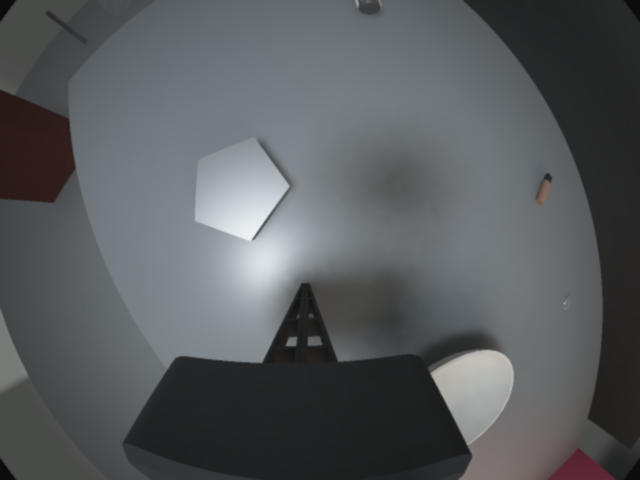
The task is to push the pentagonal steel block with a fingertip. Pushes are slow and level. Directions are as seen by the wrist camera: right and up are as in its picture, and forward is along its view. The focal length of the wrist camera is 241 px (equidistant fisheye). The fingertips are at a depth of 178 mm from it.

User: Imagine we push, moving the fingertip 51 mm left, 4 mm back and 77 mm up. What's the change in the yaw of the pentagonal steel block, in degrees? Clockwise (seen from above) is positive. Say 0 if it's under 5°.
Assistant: 0
